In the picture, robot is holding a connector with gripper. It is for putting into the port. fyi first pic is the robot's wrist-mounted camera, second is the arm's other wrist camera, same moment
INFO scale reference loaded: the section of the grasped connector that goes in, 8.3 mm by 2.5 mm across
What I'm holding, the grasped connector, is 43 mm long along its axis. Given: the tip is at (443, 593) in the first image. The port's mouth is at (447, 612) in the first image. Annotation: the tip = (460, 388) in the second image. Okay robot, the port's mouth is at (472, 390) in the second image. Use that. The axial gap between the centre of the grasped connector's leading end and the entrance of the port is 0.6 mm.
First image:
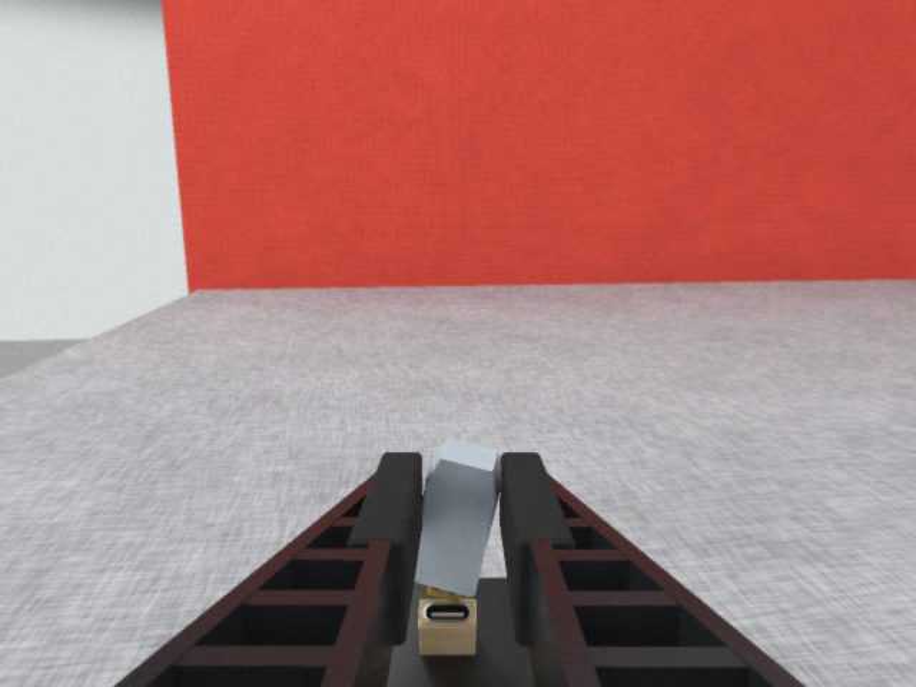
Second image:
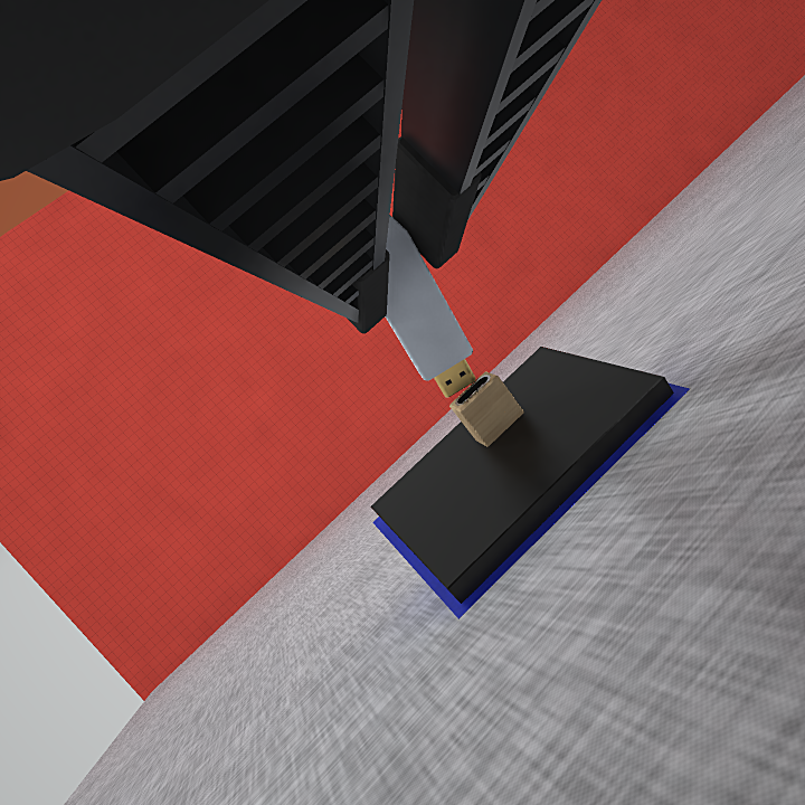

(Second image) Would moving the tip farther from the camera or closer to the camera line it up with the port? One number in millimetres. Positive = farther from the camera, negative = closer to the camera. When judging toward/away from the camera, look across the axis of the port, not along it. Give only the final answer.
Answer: -3.4
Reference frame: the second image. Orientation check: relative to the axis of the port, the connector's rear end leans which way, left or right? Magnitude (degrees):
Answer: 7° right
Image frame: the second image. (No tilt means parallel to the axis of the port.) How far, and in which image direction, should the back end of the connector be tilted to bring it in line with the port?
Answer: 7° to the left
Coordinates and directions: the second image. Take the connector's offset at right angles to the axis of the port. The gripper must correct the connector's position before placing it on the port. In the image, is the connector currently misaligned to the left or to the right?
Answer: To the left
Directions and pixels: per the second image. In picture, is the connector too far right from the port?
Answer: No
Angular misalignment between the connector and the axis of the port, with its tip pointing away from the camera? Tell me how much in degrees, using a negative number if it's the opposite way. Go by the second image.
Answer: -1
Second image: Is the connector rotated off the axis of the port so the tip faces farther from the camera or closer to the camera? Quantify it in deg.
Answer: 1° closer
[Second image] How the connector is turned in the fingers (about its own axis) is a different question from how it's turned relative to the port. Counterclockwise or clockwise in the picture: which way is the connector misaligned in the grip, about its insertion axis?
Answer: clockwise
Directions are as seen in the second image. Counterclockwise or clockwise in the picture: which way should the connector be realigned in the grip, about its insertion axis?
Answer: counterclockwise
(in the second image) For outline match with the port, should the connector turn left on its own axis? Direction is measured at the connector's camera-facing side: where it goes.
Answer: no
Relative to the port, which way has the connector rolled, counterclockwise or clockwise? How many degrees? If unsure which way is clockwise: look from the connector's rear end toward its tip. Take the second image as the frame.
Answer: 12° clockwise
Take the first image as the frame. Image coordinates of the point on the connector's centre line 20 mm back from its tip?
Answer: (453, 537)
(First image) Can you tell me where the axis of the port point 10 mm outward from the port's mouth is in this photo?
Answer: (446, 585)
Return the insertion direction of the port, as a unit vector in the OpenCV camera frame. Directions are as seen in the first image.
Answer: [0.00, 0.80, 0.59]
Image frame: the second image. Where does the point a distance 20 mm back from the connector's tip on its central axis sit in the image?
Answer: (418, 315)
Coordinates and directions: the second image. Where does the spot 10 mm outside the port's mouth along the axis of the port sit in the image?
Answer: (448, 357)
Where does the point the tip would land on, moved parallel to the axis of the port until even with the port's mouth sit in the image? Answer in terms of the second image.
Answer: (462, 389)
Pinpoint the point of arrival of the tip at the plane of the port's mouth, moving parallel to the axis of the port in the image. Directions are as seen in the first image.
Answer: (443, 594)
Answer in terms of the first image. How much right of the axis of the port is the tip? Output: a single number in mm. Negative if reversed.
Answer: -0.8
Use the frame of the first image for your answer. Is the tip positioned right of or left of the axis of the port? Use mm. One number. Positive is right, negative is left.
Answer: -0.8
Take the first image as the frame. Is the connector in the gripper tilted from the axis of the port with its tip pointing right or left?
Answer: left
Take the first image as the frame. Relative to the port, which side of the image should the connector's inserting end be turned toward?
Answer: Right
